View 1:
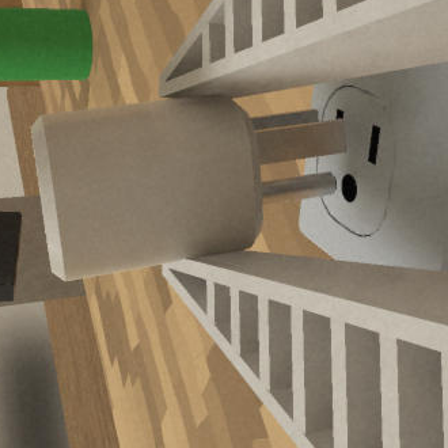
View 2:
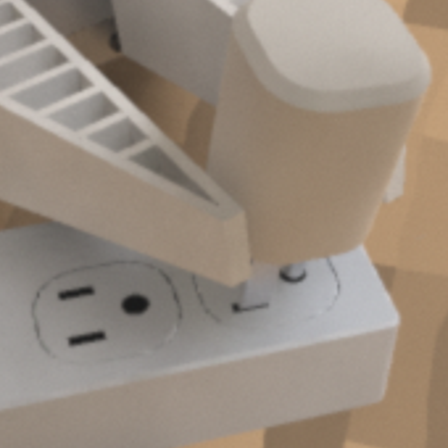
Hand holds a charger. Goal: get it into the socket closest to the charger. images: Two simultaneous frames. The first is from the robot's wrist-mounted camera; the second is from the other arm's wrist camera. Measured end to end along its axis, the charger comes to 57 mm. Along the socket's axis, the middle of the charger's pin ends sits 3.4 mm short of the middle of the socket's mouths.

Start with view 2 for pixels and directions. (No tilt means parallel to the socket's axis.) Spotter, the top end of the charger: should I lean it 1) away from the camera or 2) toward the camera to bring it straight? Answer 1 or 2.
1
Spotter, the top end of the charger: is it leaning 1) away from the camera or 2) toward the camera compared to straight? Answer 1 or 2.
2
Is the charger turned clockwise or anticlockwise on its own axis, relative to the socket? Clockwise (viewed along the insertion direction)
Anticlockwise
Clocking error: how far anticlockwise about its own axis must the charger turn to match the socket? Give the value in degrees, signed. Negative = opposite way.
-5
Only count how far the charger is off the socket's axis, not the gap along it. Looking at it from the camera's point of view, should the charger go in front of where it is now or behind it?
behind
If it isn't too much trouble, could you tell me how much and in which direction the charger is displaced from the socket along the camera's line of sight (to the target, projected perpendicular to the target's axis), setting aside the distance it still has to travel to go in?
2.5 mm toward the camera
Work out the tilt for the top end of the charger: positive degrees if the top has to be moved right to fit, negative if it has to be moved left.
-9°
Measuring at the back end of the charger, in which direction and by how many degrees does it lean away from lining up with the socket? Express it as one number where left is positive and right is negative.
-9°
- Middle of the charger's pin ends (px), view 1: x=331, y=154
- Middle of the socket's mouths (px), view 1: x=352, y=160
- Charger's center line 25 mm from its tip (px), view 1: x=211, y=172
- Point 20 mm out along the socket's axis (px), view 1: x=262, y=166
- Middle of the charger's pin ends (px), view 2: x=265, y=275
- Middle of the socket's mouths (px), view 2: x=265, y=278
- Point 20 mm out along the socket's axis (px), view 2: x=268, y=204
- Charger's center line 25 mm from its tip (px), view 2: x=291, y=186
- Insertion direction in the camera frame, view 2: [0.02, 0.63, 0.78]
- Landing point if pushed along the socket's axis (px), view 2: x=265, y=287
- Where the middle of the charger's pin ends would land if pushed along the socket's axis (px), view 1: x=346, y=153
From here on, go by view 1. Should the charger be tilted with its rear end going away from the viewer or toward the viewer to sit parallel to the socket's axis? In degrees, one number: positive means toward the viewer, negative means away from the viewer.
9
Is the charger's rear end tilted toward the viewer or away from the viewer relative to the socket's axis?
Away
